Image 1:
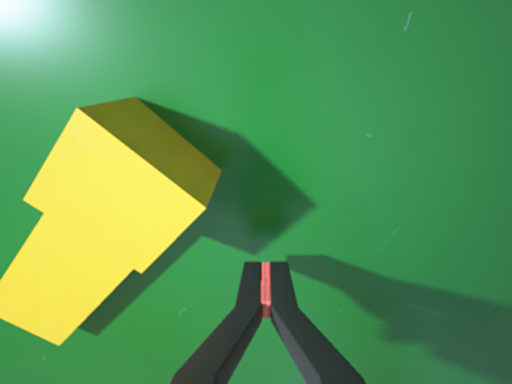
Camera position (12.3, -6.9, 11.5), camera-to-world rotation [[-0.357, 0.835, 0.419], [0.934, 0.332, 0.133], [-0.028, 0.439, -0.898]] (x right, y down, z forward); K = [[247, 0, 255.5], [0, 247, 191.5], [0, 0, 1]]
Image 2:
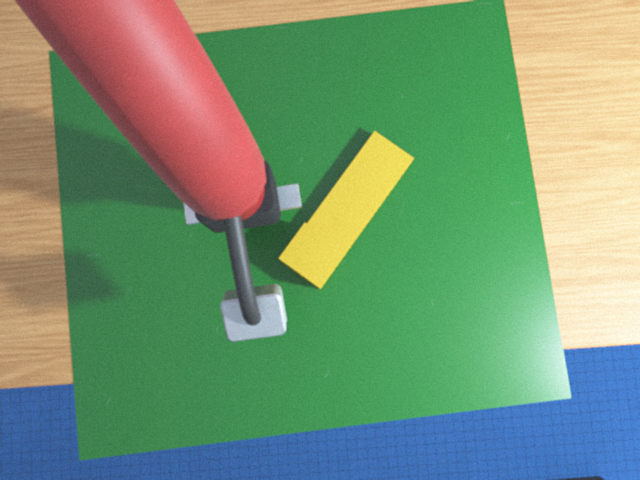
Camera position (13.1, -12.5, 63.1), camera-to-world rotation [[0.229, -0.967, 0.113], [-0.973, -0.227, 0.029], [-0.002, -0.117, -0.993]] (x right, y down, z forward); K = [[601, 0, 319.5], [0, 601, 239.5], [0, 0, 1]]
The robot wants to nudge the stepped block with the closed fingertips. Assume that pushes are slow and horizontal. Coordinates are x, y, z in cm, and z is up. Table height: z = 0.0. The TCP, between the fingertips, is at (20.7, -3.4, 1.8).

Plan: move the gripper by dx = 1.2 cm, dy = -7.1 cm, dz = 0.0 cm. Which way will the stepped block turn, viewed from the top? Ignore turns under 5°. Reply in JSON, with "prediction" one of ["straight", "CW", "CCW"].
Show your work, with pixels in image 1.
The push goes from (265, 269) to (124, 245).
In image 1, it goes mostly left.
The center of mass is at (98, 233). Projected to the push's height, it's at (92, 240).
The push's line passes through the center of mass.
Pushing left, through the center of mass, slides it with almost no turn.
Answer: {"prediction": "straight"}
